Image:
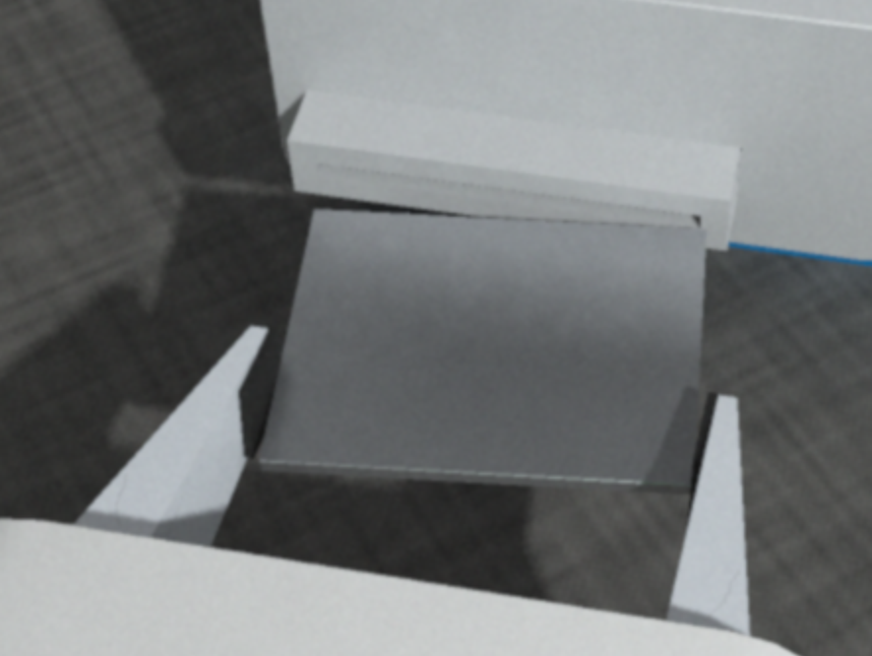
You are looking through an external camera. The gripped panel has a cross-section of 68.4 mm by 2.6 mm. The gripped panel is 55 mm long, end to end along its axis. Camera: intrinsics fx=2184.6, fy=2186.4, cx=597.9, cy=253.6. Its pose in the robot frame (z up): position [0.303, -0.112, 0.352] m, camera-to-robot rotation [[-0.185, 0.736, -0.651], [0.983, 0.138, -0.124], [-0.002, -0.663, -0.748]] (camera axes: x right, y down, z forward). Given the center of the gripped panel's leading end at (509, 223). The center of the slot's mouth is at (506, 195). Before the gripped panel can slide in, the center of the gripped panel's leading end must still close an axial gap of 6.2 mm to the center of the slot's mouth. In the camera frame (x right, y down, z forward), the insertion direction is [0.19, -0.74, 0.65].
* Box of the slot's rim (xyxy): [316, 163, 700, 228]
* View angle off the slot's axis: 49 degrees
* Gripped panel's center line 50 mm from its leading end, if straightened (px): (443, 451)
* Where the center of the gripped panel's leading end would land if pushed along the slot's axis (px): (517, 198)

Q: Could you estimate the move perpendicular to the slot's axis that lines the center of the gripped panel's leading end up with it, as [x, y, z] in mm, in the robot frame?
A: [0.0, -1.9, 0.3]

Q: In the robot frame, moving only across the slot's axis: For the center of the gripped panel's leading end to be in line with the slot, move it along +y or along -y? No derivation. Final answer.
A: -y

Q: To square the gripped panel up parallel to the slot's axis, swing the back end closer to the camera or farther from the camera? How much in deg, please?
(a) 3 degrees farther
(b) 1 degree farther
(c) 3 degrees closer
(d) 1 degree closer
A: a

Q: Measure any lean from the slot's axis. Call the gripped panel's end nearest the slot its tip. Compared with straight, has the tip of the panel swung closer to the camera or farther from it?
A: farther

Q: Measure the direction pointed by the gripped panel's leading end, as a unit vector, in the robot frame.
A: [-0.99, -0.12, -0.02]

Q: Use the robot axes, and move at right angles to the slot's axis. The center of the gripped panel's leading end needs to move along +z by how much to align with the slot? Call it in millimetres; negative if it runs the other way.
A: 0

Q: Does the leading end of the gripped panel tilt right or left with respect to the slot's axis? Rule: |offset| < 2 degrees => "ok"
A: Left

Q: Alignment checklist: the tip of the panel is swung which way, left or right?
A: left

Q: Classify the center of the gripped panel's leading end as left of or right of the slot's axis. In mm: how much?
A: Right, 2 mm
